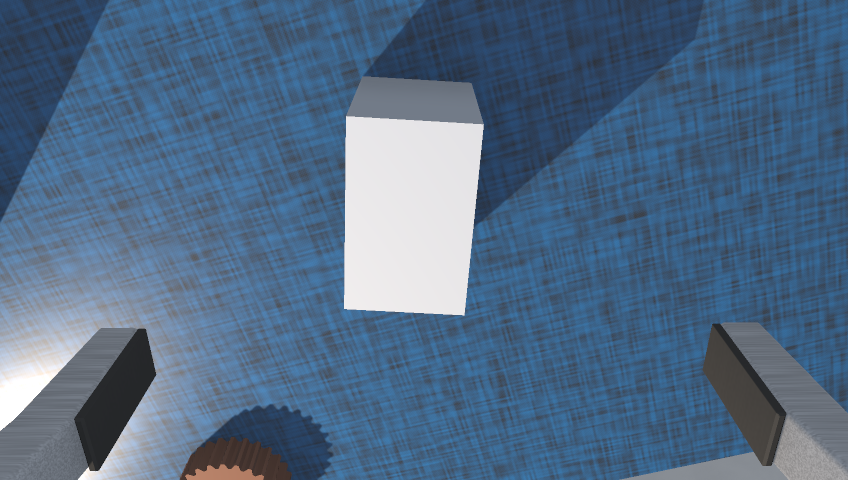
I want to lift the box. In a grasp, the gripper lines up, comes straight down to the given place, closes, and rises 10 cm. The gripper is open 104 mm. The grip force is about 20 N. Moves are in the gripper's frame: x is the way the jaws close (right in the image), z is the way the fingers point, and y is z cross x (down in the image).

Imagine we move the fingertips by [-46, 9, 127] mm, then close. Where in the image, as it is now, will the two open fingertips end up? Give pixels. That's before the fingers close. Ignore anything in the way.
[160, 171] and [443, 168]

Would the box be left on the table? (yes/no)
yes
